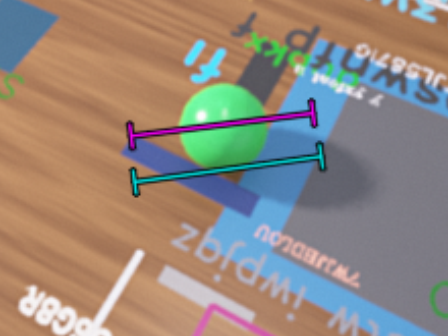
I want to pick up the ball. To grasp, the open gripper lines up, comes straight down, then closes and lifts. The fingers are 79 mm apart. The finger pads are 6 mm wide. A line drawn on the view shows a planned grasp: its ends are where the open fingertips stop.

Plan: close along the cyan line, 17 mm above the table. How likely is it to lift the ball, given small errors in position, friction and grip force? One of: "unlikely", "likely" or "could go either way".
unlikely
